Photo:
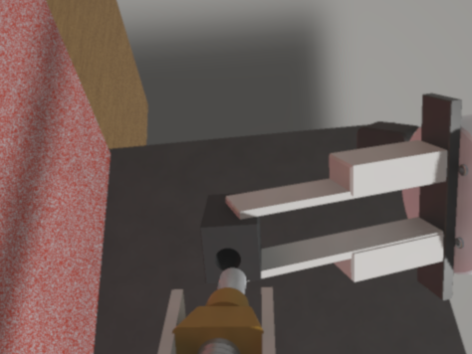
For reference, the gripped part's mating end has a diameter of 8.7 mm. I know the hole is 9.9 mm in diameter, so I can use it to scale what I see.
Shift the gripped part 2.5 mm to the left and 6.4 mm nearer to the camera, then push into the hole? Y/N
No. That move goes the wrong way. Tilt the gripped part's tail end 2° to the right, pivoting on its tip. Move the gripped part 2.5 mm to the left and 6.4 mm further from the camera. Then guide it straight in.

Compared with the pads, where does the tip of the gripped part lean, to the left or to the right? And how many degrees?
right, 2°
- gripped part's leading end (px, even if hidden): x=233, y=279
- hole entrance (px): x=227, y=259
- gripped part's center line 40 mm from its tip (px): x=220, y=350
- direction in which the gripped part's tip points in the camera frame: [0.01, -0.29, 0.96]
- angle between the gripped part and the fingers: 10°
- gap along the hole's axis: 26.7 mm
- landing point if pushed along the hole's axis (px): x=236, y=245
